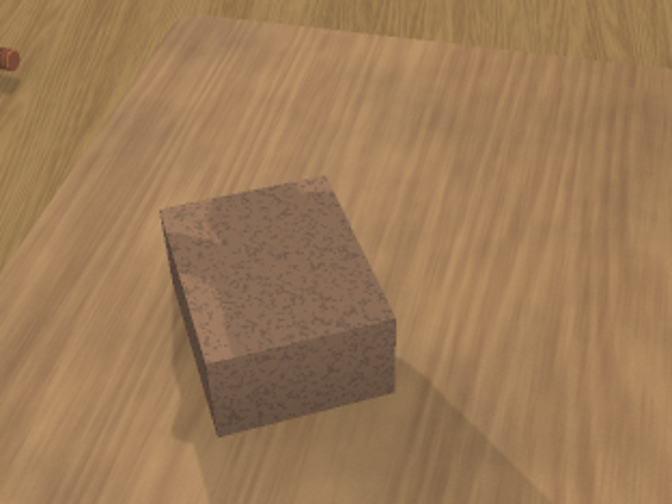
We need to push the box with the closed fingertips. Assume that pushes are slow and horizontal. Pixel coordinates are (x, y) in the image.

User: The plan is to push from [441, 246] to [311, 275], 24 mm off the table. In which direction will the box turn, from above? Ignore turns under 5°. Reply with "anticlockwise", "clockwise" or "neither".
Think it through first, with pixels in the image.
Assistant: In the image, it goes mostly left.
The center of mass is at [274, 299]. Projected to the push's height, it's at [273, 284].
The push's line passes through the center of mass.
Pushing left, through the center of mass, slides it with almost no turn.
Answer: neither
